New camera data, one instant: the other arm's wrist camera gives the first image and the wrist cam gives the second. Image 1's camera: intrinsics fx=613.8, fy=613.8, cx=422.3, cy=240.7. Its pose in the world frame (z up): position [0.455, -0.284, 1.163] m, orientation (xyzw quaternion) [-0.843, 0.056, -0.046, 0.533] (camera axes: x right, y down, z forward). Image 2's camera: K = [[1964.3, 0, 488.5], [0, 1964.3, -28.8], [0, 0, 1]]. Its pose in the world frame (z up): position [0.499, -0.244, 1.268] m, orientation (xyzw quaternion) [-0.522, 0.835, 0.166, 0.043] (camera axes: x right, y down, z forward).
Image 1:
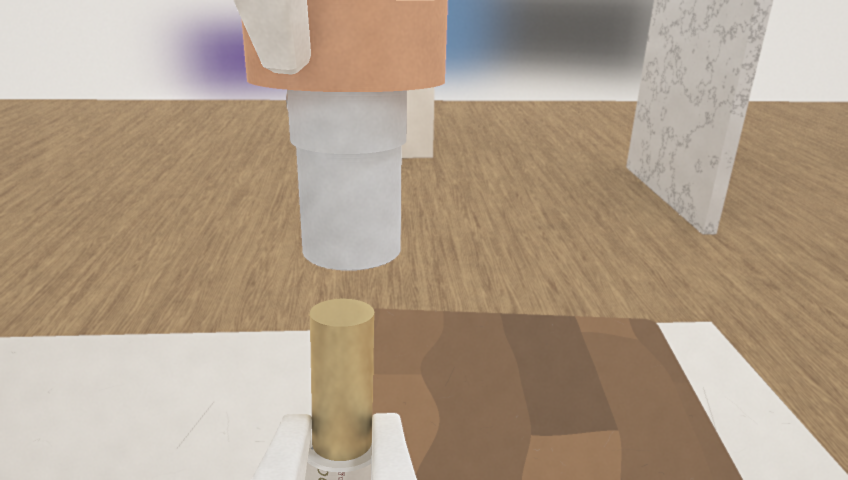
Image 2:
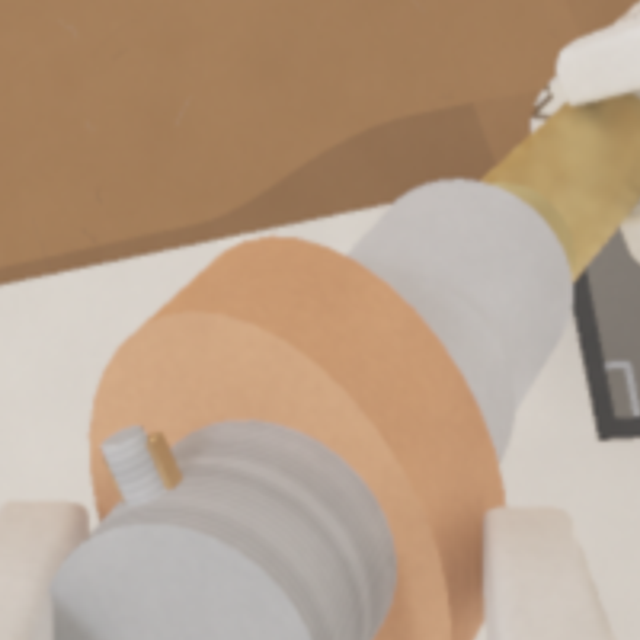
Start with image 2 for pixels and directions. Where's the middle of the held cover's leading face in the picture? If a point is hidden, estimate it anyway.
[469, 280]
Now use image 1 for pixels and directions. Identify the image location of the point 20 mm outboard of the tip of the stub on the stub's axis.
[342, 221]
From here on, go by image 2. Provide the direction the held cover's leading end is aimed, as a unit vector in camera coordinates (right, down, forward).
[0.28, -0.24, 0.93]
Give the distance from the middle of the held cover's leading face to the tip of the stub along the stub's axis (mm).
14.8 mm
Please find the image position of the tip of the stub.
[509, 248]
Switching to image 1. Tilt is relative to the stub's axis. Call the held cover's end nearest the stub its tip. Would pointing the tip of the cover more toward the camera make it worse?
No
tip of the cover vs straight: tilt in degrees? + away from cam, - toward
+3.9°
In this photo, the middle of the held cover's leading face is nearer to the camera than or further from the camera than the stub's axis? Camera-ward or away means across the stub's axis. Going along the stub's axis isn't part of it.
nearer
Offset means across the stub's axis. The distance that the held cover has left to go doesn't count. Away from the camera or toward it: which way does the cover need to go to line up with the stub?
away
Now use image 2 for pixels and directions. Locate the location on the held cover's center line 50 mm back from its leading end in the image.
[247, 572]
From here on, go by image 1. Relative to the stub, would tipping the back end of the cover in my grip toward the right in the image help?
Yes
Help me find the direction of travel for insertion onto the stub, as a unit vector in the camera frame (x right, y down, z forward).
[-0.04, 0.94, 0.32]
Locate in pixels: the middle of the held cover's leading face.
[352, 250]
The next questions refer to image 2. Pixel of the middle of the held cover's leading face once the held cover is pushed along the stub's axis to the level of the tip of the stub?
[524, 222]
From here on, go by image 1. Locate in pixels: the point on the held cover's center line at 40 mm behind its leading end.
[346, 38]
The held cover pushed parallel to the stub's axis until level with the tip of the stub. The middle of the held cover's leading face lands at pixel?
[351, 317]
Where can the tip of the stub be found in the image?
[342, 311]
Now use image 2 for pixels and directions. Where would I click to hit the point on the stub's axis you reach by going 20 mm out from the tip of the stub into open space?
[431, 331]
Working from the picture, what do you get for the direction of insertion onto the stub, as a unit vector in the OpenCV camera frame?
[0.35, -0.24, 0.90]
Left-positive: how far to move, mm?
1.5 mm
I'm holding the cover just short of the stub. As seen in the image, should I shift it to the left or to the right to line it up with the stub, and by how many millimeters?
To the left, 1.5 mm
